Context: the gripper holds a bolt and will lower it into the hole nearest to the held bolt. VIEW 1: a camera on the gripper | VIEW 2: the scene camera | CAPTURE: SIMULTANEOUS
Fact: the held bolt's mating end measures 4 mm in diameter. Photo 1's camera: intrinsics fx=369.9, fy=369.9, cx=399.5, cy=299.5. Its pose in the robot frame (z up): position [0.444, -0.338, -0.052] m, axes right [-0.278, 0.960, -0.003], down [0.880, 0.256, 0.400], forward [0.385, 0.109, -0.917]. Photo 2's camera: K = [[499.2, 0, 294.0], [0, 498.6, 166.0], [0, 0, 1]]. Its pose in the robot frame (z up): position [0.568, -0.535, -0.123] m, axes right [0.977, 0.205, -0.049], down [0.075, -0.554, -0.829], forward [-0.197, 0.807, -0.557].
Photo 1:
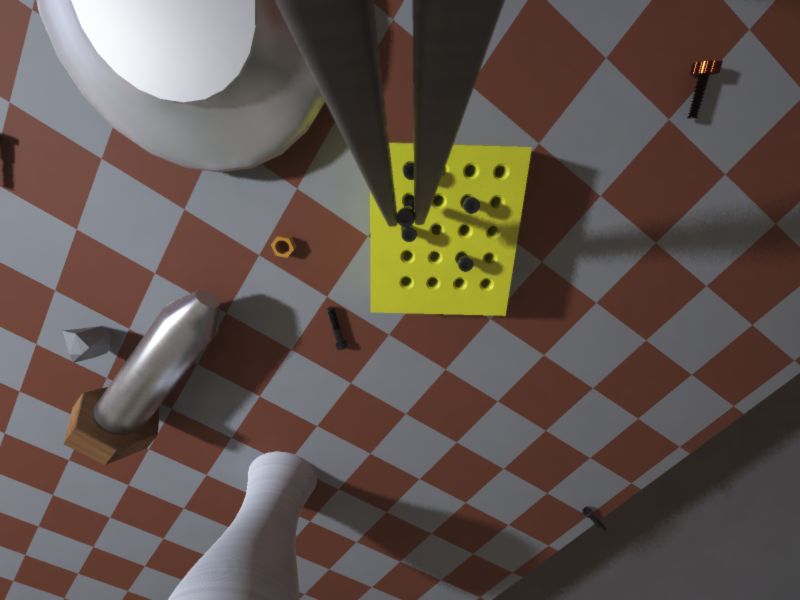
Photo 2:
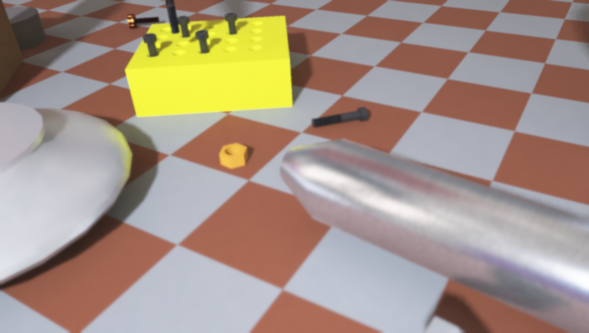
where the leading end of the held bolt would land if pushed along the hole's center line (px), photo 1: (409, 201)
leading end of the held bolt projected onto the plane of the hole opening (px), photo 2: (179, 53)

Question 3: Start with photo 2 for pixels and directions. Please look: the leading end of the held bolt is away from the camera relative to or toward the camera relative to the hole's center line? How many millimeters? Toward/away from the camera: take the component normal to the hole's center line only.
toward, 0.1 mm
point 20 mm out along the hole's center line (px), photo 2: (171, 10)

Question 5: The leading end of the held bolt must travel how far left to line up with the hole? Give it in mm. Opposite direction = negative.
0.2
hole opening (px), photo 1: (409, 200)

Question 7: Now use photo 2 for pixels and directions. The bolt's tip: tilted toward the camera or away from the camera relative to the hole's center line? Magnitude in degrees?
away, 5 degrees
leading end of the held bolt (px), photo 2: (175, 32)
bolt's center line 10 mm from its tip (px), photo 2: (171, 11)
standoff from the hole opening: 9.8 mm
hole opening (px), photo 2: (179, 52)
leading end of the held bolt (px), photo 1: (410, 205)
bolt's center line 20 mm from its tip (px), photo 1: (406, 215)
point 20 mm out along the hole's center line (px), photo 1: (410, 209)
